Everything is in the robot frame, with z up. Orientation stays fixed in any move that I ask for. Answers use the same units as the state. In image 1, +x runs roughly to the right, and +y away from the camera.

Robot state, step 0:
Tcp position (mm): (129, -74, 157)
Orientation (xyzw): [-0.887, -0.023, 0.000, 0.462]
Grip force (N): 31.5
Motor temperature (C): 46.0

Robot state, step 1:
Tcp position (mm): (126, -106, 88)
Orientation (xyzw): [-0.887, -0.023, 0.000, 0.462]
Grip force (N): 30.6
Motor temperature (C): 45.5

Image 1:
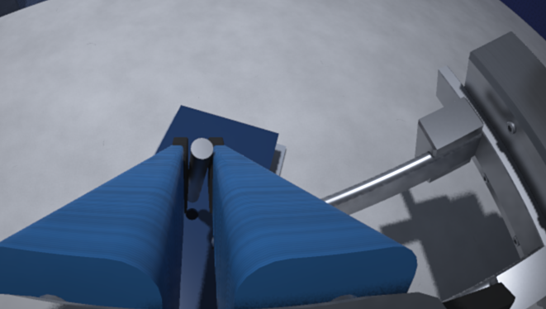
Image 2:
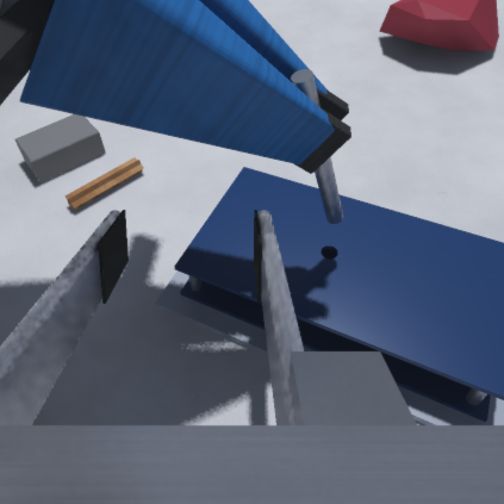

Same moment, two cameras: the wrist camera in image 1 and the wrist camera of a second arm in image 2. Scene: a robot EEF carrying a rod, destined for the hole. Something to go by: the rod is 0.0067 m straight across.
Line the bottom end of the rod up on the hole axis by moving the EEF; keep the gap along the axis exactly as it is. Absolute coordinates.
(126, -106, 88)

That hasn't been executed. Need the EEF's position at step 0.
(129, -74, 157)

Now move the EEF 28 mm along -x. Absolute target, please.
(98, -106, 88)
